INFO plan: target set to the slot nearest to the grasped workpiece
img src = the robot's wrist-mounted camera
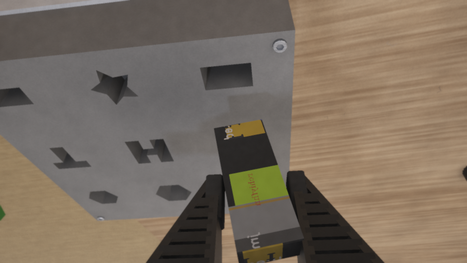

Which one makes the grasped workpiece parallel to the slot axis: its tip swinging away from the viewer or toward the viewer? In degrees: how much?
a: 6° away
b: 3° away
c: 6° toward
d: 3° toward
c
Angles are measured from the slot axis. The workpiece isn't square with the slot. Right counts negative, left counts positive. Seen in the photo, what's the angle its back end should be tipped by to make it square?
10°
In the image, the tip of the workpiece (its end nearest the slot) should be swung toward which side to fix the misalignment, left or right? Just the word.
right
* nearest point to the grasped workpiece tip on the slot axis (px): (226, 123)
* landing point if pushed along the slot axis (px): (237, 86)
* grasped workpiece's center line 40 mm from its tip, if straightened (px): (240, 240)
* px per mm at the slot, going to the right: 2.4
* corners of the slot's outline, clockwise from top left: (199, 67), (251, 62), (253, 86), (205, 90)
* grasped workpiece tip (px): (238, 132)
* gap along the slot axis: 25 mm
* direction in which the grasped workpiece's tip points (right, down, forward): [-0.17, -0.69, 0.70]
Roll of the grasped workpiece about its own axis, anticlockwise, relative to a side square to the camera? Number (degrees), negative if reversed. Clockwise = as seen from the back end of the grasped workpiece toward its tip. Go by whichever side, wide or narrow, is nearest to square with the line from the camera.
-6
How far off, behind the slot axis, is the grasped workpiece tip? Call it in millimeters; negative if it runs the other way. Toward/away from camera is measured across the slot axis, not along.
5
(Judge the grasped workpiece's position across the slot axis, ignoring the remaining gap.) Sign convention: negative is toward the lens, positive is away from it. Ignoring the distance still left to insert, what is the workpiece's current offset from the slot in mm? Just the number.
5
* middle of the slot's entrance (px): (227, 77)
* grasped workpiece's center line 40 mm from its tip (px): (264, 231)
